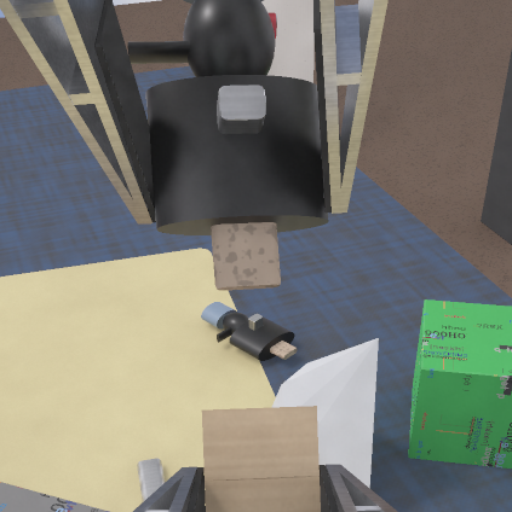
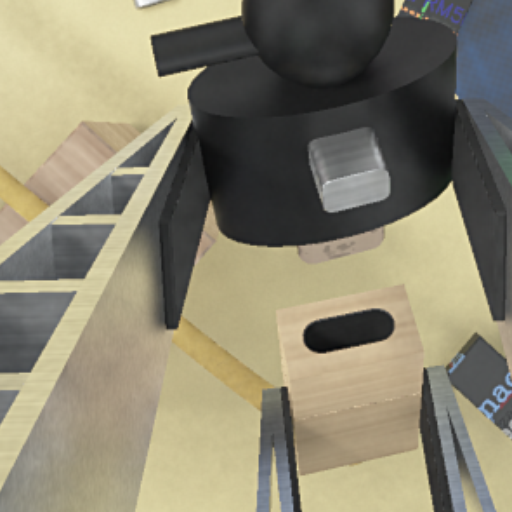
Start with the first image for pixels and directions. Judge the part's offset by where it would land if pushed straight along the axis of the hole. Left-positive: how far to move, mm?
-0.7 mm
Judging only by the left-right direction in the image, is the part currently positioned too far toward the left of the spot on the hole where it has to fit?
Yes
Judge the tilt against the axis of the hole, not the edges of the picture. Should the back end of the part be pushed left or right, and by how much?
Right, 2°
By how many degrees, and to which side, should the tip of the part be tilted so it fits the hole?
2° to the left
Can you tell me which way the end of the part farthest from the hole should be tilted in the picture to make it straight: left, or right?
Right
